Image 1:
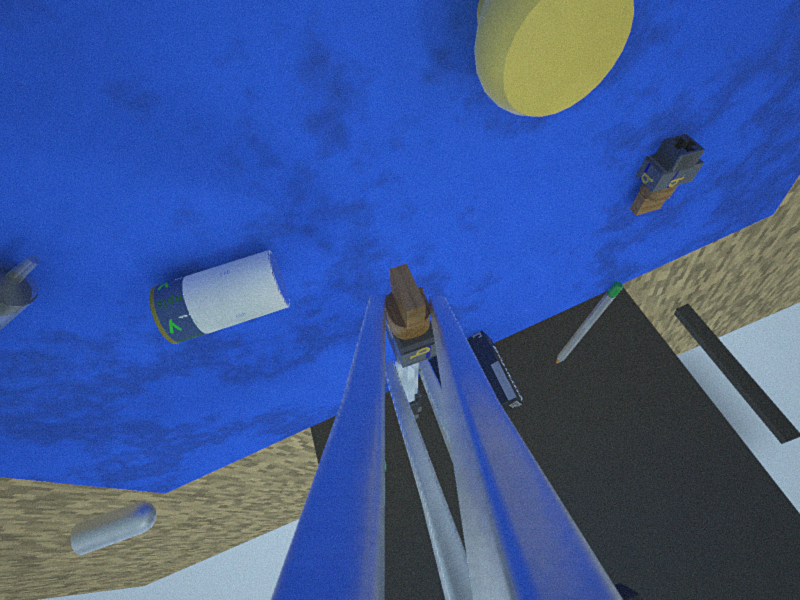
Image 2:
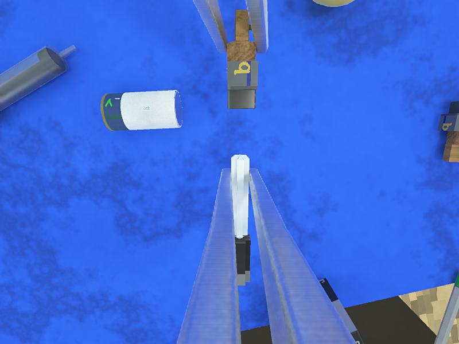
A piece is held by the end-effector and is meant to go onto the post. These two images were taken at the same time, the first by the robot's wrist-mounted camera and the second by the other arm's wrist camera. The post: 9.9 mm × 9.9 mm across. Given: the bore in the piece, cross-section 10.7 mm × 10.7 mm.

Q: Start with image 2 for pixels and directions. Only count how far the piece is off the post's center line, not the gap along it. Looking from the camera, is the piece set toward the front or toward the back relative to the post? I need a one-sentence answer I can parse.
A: It is set toward the front.
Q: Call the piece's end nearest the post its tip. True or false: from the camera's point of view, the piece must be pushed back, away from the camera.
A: True
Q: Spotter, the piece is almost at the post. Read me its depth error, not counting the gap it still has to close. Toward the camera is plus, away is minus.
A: +3.5 mm
